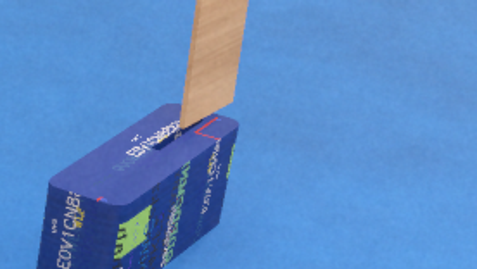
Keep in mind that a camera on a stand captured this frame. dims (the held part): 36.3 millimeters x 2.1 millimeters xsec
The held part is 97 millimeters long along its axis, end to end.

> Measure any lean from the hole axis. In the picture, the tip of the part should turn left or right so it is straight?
left
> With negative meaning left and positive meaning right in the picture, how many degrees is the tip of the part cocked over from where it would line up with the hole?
2°
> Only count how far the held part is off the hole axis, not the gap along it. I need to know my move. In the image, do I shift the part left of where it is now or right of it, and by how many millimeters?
Left of it, 8.8 mm
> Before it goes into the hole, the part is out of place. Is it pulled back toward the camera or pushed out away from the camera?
Pushed out
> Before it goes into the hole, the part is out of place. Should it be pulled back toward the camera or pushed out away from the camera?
Pulled back
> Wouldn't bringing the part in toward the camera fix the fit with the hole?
Yes
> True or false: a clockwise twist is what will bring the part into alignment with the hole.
False
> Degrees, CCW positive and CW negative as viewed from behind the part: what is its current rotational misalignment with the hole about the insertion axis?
-5°
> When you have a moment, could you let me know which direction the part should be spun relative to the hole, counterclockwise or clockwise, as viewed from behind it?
Counterclockwise
